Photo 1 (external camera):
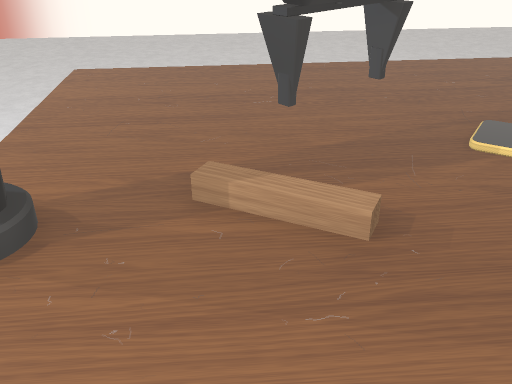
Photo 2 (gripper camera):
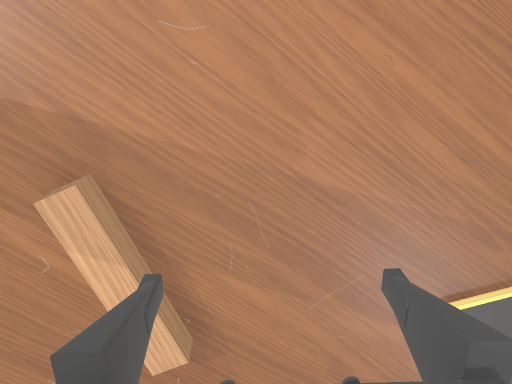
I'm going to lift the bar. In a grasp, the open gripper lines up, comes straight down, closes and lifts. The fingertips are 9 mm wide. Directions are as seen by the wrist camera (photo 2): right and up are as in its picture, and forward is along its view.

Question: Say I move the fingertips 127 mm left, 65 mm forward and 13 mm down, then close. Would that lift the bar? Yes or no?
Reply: No
